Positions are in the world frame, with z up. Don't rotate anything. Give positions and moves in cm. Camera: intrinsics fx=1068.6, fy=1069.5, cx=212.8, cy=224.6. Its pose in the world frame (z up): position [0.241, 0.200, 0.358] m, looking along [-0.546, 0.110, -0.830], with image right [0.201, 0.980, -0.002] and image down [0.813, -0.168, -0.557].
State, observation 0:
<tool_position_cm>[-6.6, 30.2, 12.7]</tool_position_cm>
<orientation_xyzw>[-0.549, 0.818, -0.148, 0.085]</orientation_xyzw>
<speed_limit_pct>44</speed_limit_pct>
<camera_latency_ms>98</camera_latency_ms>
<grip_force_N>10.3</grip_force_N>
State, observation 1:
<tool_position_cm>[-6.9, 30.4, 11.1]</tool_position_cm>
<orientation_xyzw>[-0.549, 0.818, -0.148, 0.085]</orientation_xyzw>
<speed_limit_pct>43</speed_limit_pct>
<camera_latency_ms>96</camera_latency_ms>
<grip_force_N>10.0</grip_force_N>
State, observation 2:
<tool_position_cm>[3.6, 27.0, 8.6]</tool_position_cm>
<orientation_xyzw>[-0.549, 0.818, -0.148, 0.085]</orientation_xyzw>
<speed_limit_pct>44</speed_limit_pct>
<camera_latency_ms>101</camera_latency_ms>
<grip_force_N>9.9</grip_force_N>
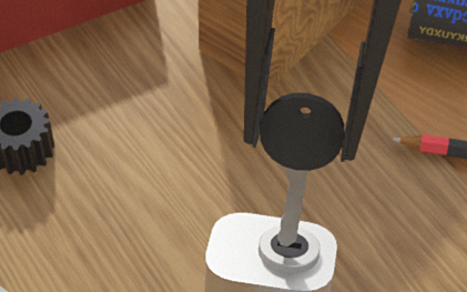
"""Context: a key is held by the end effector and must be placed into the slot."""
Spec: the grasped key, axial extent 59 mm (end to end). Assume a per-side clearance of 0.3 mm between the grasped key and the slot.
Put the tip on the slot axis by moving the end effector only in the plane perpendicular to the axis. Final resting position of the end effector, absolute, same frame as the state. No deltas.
[3.3, 27.3, 8.5]
